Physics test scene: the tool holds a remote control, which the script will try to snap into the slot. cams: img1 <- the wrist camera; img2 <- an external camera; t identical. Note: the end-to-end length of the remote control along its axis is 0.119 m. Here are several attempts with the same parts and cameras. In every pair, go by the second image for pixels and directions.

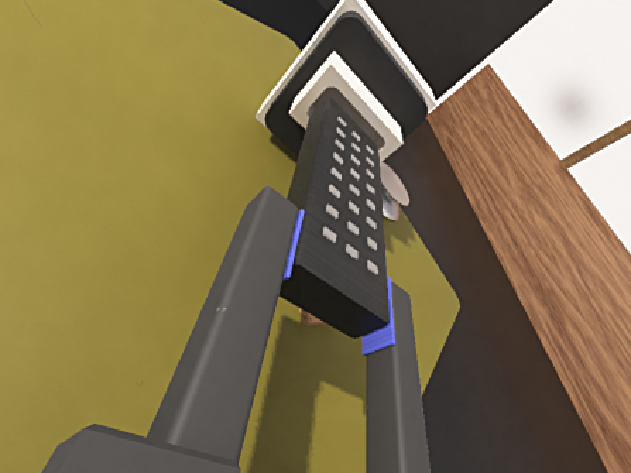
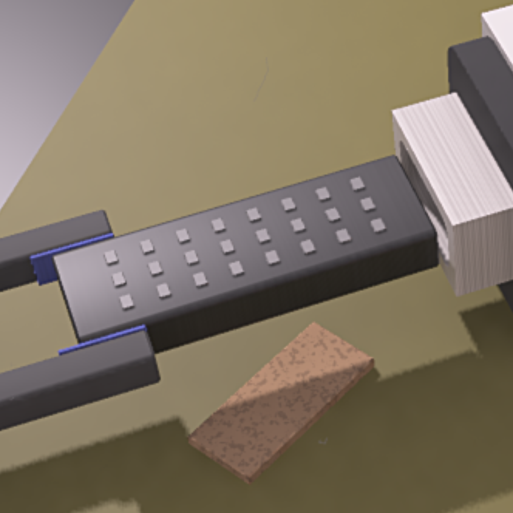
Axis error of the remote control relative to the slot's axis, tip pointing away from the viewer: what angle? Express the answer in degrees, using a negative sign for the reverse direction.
0

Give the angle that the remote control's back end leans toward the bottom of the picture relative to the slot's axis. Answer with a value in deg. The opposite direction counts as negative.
0

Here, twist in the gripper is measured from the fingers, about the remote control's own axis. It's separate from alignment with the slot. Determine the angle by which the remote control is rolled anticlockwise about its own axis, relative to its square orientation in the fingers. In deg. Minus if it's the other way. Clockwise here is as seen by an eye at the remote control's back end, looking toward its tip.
0

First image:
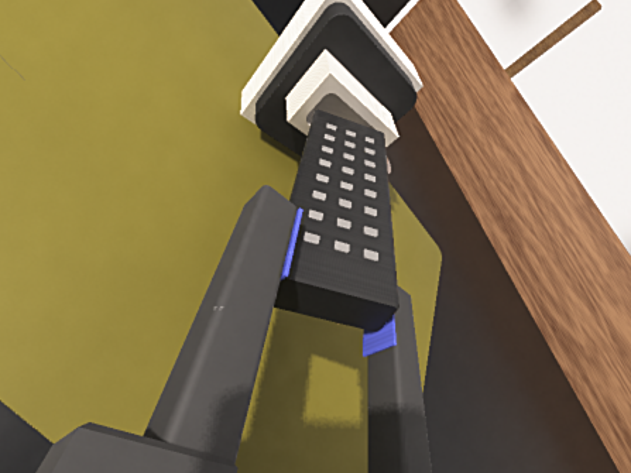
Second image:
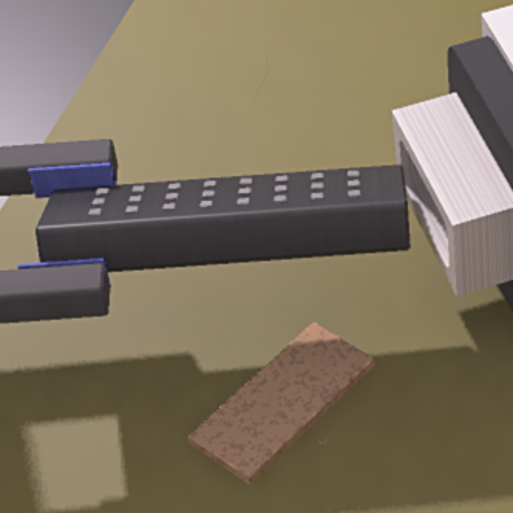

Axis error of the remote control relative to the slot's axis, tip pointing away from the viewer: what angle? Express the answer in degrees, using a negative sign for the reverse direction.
-10

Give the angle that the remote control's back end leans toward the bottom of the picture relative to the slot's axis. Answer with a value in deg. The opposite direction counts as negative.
-12

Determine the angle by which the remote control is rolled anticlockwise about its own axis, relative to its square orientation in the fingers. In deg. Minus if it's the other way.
26

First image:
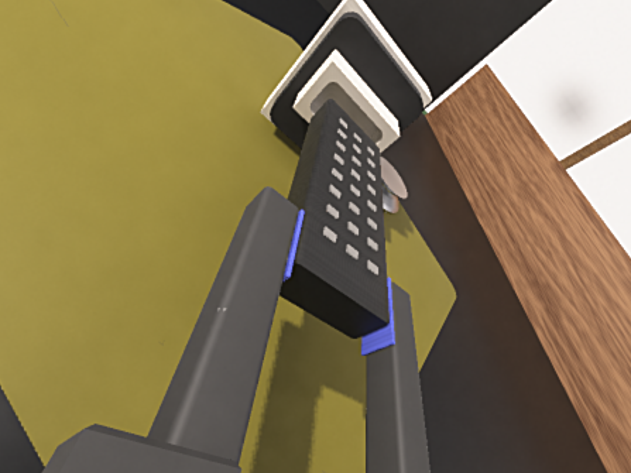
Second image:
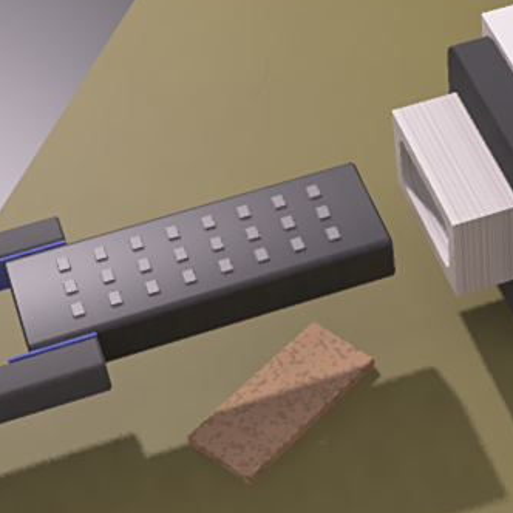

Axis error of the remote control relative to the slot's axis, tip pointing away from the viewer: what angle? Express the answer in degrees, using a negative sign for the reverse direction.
0

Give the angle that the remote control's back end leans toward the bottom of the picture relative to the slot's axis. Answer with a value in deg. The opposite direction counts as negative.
0

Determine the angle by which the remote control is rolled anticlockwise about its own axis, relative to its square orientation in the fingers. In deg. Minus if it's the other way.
0
